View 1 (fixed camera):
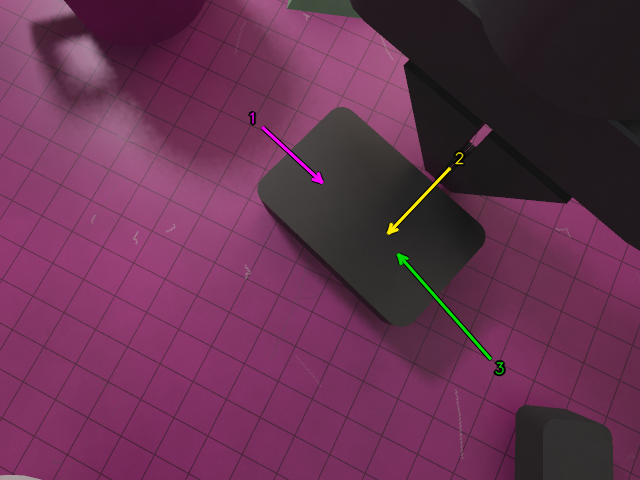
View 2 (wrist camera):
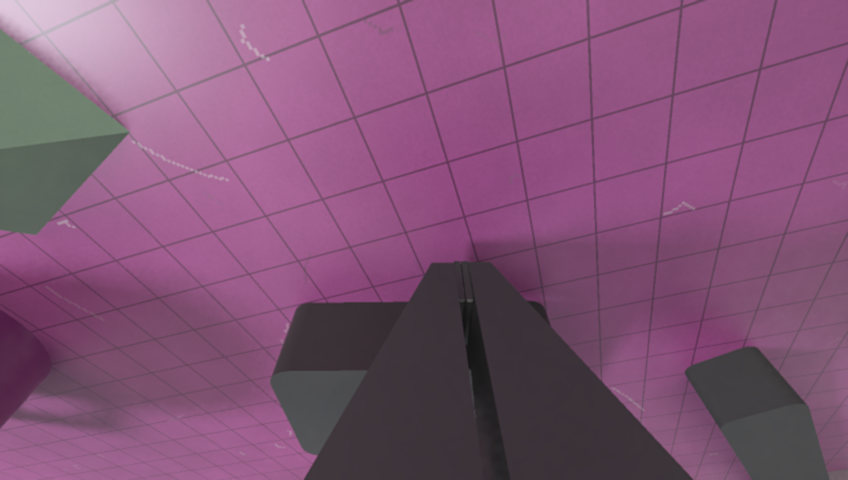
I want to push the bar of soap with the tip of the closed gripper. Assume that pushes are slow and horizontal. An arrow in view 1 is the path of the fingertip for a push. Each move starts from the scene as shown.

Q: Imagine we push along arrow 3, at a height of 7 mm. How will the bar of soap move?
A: It slides along with almost no turn.

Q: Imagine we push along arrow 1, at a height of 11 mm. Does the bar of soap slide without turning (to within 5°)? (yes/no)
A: yes
